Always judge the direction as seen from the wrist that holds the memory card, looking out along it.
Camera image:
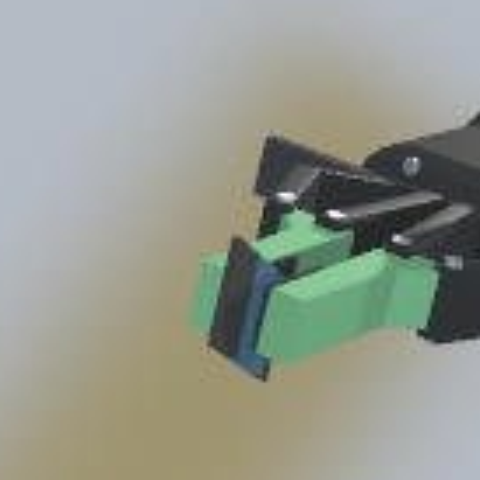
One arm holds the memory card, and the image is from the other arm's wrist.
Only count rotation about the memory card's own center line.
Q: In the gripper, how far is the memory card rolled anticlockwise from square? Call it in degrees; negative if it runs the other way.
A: -16
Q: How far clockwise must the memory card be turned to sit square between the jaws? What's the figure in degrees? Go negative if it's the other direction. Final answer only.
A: -16
